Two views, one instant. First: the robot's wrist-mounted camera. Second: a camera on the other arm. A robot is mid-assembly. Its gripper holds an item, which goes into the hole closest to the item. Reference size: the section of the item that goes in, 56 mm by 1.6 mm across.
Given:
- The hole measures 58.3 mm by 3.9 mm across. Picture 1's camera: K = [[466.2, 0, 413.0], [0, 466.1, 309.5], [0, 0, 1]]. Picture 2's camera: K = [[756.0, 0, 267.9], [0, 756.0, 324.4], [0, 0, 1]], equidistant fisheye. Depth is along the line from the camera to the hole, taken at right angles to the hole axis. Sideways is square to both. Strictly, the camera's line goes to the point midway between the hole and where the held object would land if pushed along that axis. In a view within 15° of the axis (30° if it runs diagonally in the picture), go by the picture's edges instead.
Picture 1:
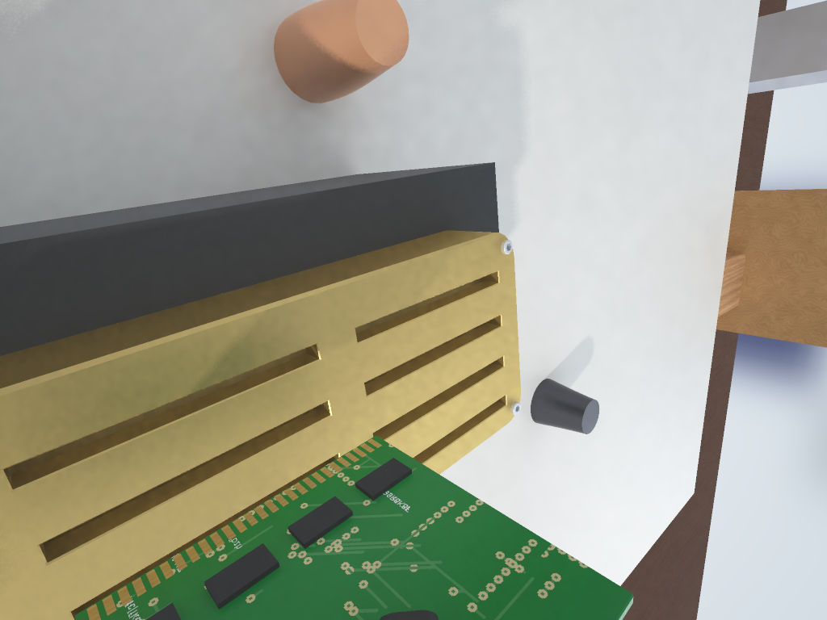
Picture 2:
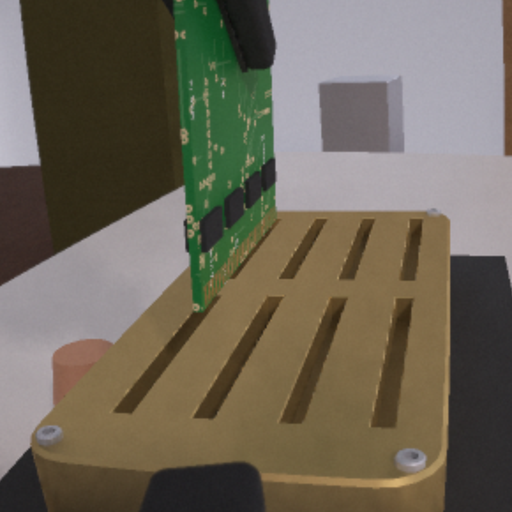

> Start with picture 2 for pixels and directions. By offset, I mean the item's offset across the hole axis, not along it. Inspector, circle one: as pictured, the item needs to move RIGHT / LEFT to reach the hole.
Left

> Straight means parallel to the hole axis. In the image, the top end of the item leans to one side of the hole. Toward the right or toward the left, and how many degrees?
Toward the right, 2°

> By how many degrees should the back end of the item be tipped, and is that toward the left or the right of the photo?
2°, toward the left.

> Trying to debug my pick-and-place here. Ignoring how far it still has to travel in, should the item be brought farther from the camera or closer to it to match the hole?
Closer

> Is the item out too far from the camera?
Yes
